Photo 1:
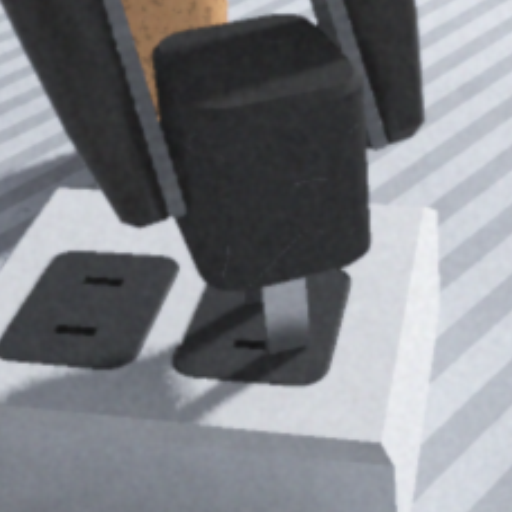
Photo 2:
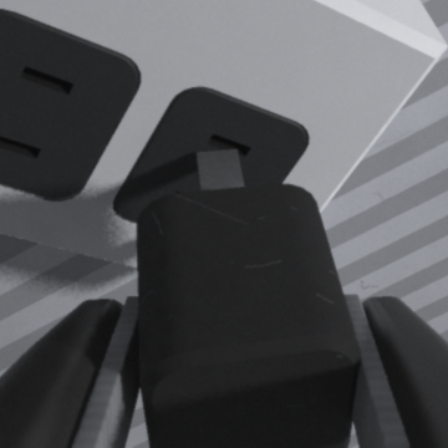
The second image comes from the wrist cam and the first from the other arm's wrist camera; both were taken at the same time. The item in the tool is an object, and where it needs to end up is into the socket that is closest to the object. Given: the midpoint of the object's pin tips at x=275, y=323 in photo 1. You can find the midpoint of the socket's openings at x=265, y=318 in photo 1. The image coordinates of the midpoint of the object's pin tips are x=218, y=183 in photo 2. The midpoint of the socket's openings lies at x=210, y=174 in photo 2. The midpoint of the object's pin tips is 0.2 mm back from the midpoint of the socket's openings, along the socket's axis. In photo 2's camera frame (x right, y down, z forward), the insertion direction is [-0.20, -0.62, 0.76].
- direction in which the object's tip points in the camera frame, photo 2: [-0.20, -0.62, 0.76]
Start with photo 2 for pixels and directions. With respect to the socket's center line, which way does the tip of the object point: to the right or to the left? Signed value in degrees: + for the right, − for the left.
0
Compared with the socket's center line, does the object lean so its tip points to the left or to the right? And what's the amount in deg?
0°
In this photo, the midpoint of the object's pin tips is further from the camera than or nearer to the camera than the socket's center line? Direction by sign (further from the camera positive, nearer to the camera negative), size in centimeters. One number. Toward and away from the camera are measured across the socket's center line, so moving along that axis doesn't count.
0.20
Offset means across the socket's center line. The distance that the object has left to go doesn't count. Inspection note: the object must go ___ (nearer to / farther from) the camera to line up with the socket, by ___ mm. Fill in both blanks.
Nearer to, 2.0 mm
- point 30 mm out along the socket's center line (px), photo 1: x=248, y=145
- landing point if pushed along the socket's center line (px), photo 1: x=275, y=324
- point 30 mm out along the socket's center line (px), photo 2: x=230, y=321
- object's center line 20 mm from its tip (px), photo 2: x=232, y=275
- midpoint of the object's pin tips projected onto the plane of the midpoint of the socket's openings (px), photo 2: x=218, y=182
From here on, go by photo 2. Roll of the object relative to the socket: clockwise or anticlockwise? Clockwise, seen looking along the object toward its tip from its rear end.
anticlockwise
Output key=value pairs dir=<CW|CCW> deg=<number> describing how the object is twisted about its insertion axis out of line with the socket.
dir=CCW deg=29
